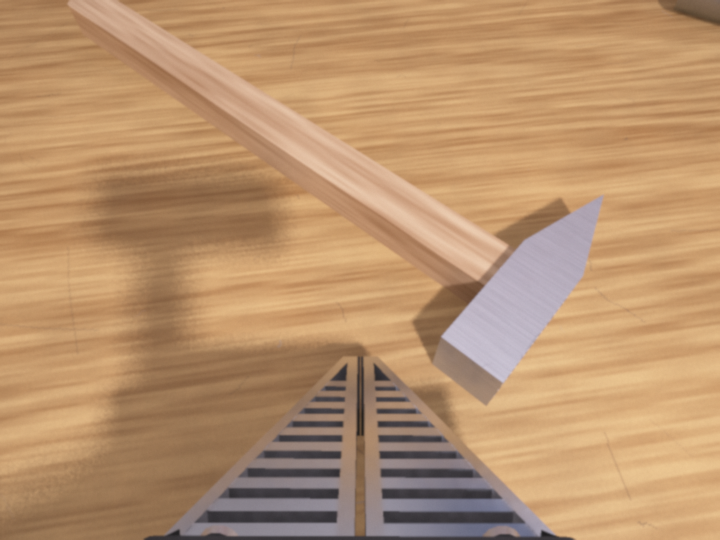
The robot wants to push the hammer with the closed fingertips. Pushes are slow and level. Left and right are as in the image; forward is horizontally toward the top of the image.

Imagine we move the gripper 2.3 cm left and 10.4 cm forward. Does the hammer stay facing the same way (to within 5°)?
No.
